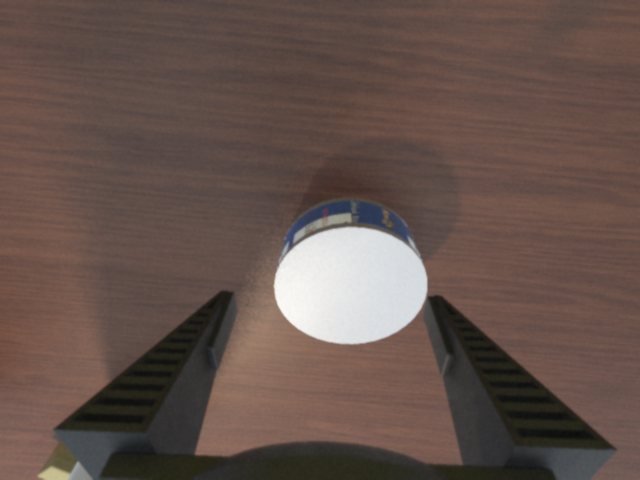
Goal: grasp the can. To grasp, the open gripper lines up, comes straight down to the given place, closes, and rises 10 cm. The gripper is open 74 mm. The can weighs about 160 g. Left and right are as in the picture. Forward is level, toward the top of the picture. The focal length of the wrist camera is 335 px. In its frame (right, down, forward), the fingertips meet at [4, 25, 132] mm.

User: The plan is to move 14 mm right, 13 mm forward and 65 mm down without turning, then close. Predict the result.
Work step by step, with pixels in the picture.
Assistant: Open fingertips: [288, 200] and [427, 201]
Their height above the table: 15 mm
Way in: clear.
The fingers overlap it by 20 mm from their tips.
They only catch its edge, so the first finger pushes it aside.
Answer: A finger catches its edge, and pushes it aside.
